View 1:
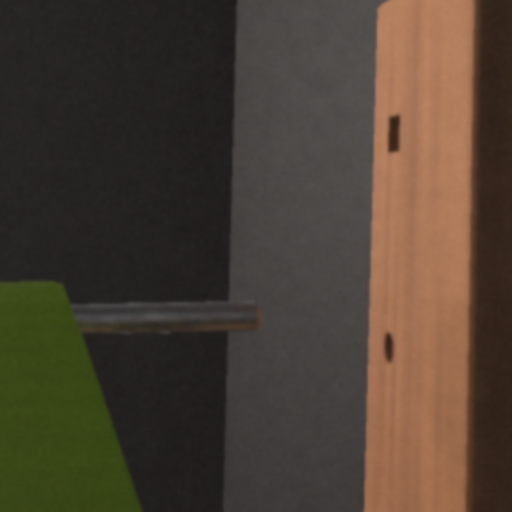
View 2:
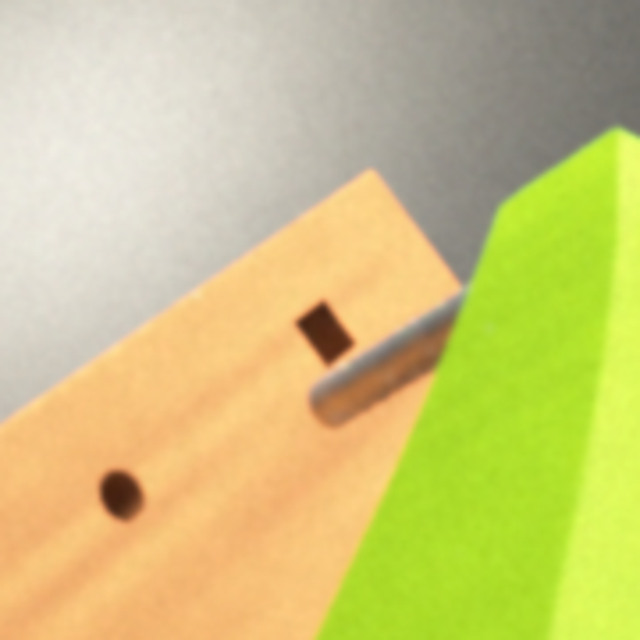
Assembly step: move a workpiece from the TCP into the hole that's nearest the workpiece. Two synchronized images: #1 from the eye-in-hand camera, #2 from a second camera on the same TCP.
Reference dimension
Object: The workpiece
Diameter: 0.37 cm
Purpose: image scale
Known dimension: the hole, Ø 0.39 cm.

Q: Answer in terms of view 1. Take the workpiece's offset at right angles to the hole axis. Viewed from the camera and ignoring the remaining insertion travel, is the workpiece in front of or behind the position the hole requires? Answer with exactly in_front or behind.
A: in_front
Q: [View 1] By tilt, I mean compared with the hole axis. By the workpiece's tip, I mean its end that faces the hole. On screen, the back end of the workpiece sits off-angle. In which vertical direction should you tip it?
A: Up
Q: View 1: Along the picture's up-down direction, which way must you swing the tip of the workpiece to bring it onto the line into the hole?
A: Downward
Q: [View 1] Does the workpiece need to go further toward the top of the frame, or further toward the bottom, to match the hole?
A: Further toward the bottom
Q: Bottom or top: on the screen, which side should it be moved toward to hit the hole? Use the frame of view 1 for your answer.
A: bottom
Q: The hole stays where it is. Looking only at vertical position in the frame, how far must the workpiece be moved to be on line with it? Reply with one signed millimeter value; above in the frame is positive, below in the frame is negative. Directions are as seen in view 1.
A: -2.8 mm
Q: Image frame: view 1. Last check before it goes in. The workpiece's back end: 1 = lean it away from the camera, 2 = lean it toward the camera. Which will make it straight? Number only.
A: 1
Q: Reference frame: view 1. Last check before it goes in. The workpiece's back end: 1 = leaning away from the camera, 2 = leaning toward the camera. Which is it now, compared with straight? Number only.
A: 2
